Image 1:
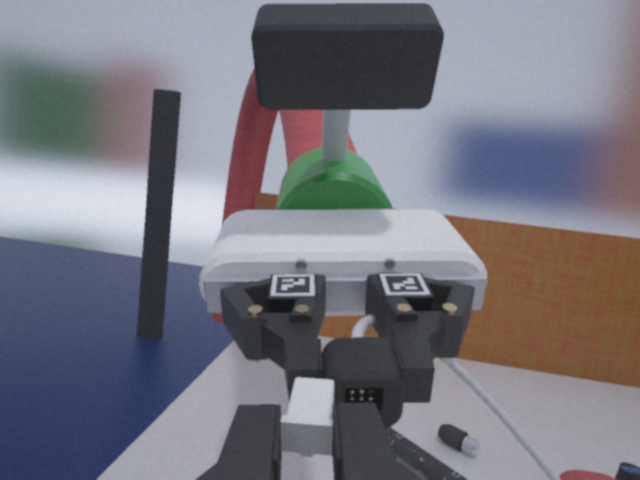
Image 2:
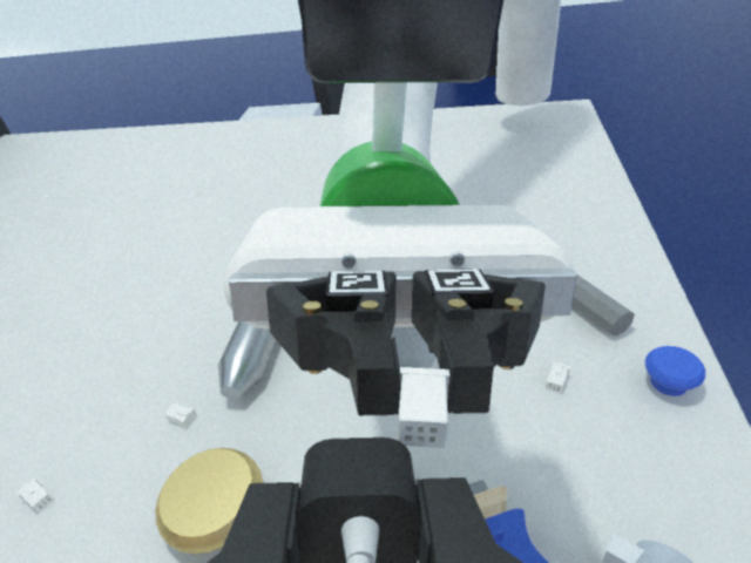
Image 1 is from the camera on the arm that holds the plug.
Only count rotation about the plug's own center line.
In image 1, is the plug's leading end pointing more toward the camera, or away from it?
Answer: away
